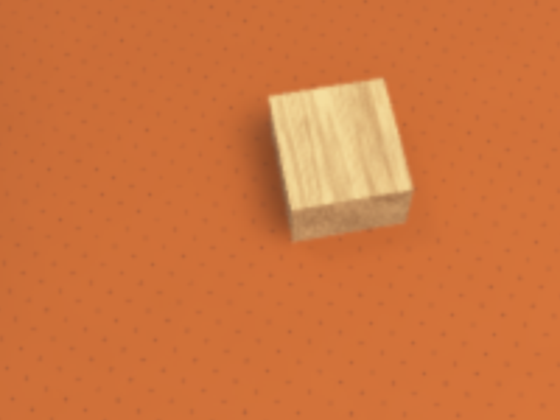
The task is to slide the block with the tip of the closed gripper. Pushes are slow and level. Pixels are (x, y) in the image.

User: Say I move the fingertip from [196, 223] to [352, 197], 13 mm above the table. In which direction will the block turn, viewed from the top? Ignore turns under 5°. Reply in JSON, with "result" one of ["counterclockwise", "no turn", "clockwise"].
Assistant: {"result": "counterclockwise"}
